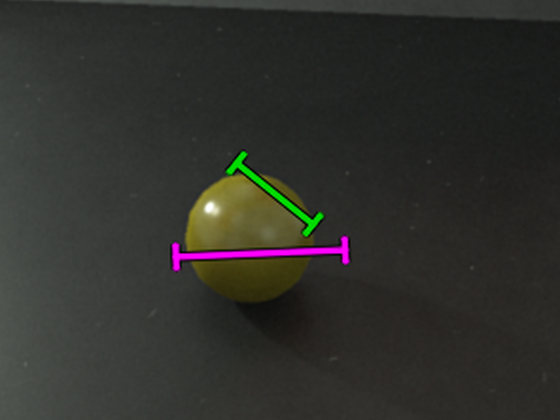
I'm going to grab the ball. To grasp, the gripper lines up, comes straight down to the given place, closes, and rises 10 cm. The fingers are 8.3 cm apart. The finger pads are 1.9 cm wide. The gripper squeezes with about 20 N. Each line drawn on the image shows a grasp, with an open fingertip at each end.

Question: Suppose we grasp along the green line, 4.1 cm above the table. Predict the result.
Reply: A finger hits the ball on the way in.
